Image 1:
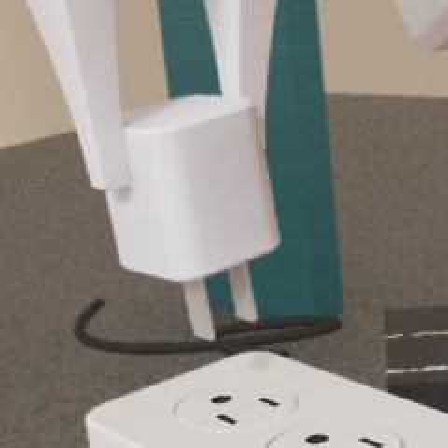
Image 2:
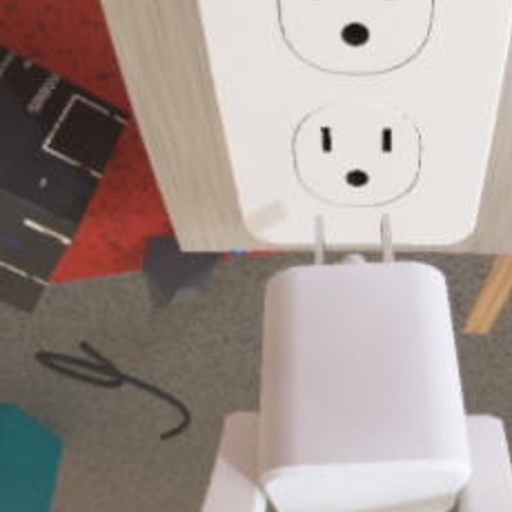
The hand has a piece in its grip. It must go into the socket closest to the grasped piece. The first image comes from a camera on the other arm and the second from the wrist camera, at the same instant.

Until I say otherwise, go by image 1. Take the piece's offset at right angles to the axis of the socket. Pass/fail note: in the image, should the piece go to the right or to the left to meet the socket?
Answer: To the right
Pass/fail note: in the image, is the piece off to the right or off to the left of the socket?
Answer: Off to the left
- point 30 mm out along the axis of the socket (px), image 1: [221, 287]
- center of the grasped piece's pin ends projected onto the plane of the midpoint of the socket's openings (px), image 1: [222, 399]
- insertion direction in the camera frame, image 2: [0.01, -0.85, 0.52]
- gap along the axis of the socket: 19 mm
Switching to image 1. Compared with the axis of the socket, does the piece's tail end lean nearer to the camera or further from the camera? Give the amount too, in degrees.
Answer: 1° nearer
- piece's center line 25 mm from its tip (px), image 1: [195, 226]
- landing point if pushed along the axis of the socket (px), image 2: [355, 177]
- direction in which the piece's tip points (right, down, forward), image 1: [0.16, 0.95, 0.27]
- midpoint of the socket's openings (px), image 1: [235, 405]
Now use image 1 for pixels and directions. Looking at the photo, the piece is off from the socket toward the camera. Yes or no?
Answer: No
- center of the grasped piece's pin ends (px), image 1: [214, 324]
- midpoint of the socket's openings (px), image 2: [356, 158]
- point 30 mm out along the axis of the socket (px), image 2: [352, 263]
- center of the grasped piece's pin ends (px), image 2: [352, 241]
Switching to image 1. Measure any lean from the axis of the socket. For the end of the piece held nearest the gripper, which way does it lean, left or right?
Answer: left
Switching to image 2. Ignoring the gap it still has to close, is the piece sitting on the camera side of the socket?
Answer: No
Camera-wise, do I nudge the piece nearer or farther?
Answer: nearer
